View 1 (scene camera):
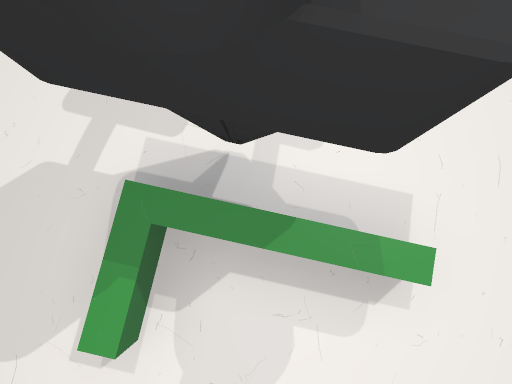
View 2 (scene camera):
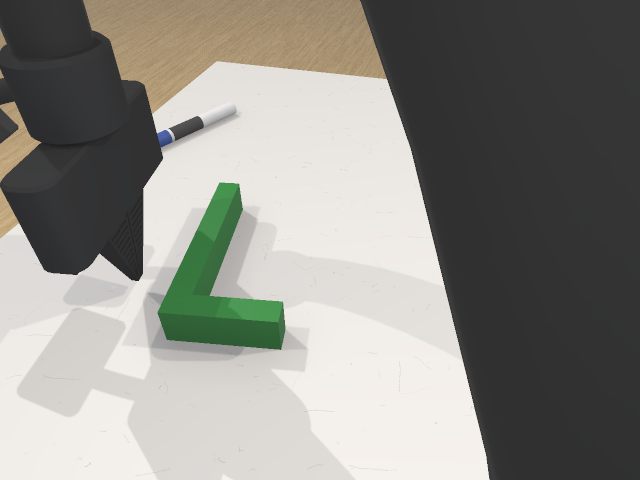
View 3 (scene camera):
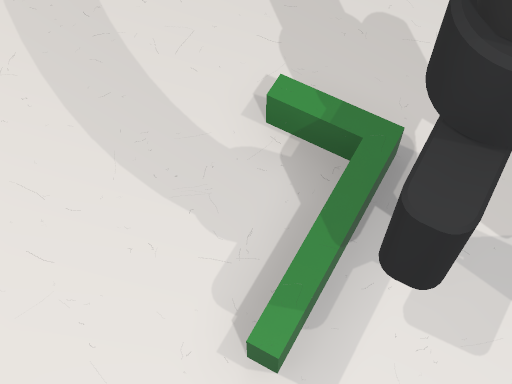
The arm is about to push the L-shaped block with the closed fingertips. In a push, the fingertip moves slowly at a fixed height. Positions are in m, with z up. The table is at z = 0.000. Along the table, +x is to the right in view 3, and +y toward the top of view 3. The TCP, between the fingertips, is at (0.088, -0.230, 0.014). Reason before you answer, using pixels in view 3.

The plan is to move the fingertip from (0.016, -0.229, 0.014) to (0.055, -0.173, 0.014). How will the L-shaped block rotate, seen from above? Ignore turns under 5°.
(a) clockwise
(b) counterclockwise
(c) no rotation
Center of mass: (326, 200)
Path: (304, 226) to (363, 145)
Looking along the push, its line passes 0.001 m left of the center of mass.
That leaves almost no lever to turn it.
Answer: c
